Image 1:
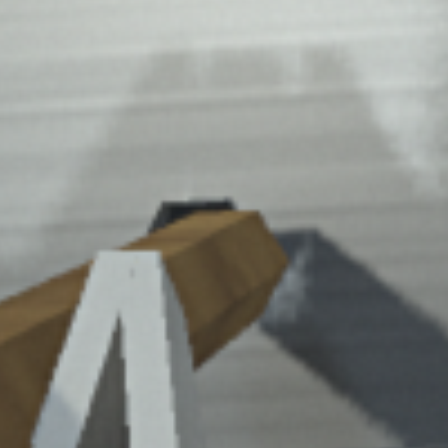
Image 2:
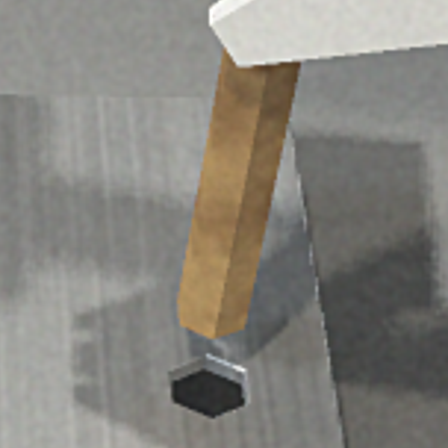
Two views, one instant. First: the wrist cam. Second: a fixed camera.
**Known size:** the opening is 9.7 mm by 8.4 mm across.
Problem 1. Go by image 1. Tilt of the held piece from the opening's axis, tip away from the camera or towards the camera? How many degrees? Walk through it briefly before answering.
If it were straight, the held piece would be seen about 18° from end-on
It's seen about 15° from end-on
Its tail end leans 18 - 15 = 3° towards the camera, so its tip points away from the camera
=> 3° away
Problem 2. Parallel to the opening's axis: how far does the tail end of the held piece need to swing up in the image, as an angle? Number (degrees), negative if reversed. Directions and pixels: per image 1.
3
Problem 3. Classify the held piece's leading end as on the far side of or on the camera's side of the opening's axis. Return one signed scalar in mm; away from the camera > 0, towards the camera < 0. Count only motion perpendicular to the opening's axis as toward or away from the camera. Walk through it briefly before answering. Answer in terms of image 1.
Image 1: tip at [230, 263], opening at [198, 261]
Image 2: tip at [210, 317], opening at [209, 385]
Let g be the gap along the axis, d the offset away from image 1's camera, and s the offset downward in image 1
s ≈ 0.9 mm
In image 1 it looks -2.0 mm out along the axis: 0.33 g + 0.94 d - 0.01 s = -2.0
In image 2 it looks 7.6 mm out along the axis: 0.7 g - 0.64 d + 0.32 s = 7.6
Solving: g = 6.4 mm, d = -4.4 mm
=> -4.4
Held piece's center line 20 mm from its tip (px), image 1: [146, 316]
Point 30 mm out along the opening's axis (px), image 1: [16, 320]
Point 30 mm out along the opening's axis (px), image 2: [243, 182]
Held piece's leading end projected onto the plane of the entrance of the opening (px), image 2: [203, 357]
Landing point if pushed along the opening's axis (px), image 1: [258, 254]
